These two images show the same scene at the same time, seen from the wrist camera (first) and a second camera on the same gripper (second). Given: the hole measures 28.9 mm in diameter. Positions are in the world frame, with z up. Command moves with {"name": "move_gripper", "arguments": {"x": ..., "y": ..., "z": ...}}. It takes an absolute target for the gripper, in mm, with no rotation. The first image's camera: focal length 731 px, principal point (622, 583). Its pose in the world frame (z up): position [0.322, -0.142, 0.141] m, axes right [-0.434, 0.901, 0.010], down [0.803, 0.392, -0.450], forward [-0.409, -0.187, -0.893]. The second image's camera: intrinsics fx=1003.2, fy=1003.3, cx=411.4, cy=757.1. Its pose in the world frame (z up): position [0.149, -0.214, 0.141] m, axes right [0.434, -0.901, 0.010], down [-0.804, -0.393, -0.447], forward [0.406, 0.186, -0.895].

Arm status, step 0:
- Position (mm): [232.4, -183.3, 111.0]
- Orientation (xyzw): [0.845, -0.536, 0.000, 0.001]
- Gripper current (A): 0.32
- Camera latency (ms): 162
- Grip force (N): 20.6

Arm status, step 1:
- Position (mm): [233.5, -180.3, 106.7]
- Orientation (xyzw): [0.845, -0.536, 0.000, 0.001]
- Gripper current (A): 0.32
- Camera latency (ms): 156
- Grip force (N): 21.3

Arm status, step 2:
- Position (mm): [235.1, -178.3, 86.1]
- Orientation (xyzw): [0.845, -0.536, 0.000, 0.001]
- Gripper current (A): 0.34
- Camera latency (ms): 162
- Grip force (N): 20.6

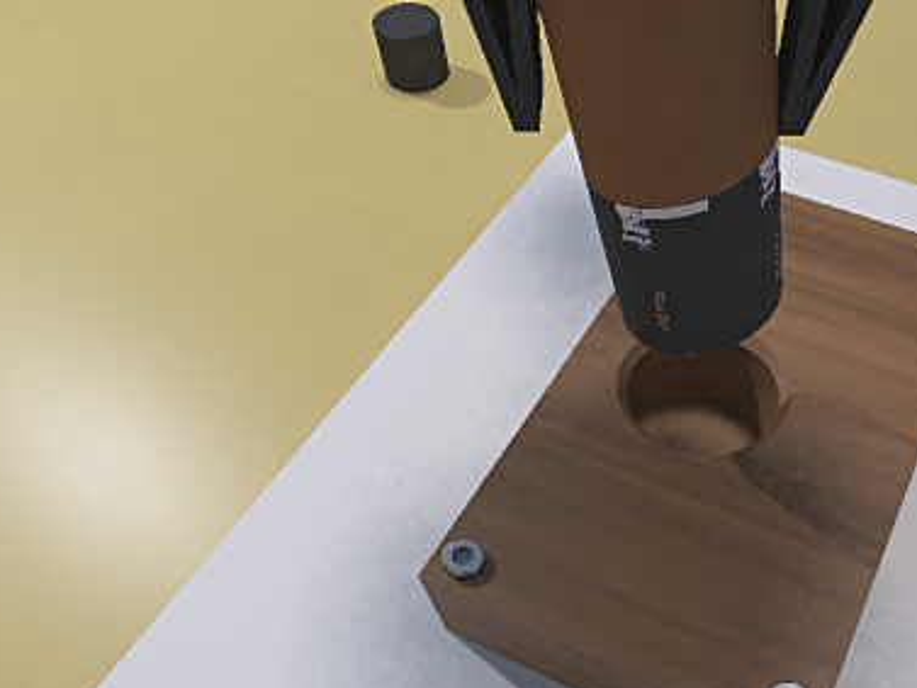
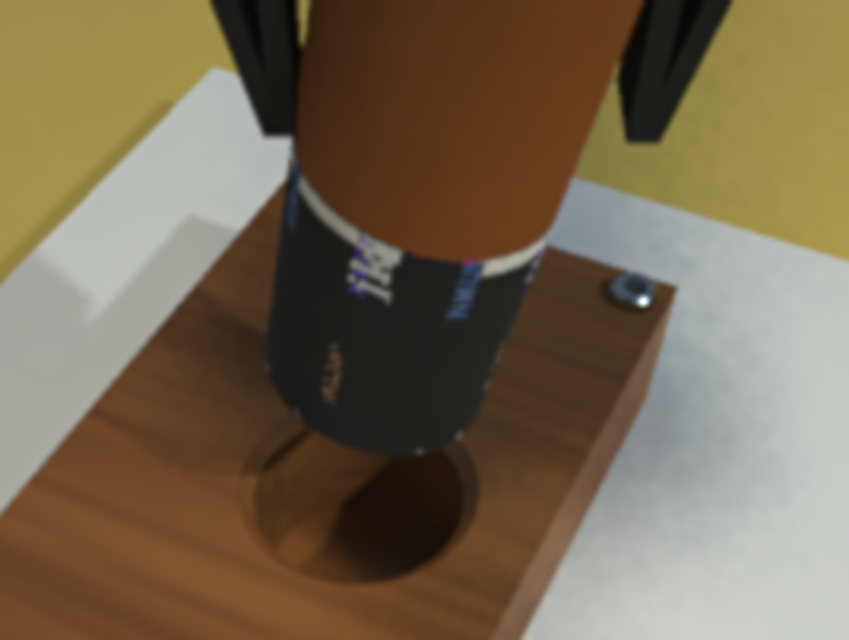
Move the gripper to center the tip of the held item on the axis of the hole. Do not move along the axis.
{"name": "move_gripper", "arguments": {"x": 234.3, "y": -175.6, "z": 86.1}}
